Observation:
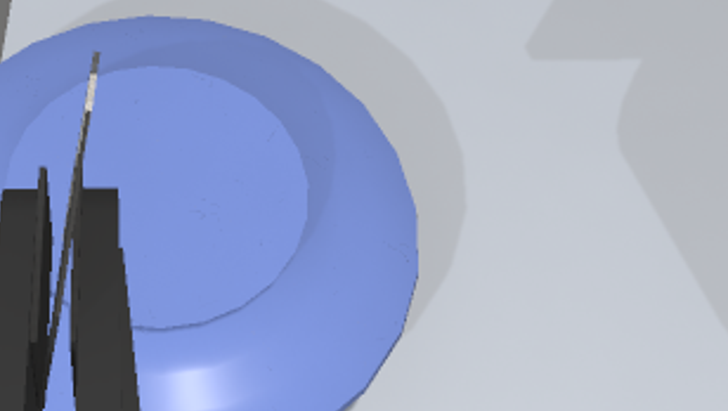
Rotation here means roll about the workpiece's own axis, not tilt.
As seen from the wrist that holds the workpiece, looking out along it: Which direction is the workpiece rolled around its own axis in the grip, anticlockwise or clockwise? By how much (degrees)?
8.6 degrees clockwise
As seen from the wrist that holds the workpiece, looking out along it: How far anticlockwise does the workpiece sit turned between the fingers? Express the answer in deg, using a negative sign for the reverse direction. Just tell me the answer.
-8.6
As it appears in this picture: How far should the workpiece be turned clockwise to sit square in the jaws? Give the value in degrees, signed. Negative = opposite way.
-8.6
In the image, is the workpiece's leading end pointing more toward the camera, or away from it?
Away
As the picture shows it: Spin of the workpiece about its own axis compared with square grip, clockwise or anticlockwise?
Clockwise
